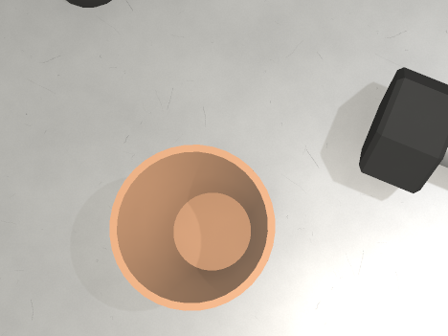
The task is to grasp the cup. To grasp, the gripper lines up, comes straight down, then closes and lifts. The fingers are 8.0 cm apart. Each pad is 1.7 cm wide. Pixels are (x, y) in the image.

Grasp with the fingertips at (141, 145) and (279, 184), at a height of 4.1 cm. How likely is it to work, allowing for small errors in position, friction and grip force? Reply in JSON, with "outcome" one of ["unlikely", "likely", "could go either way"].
{"outcome": "could go either way"}
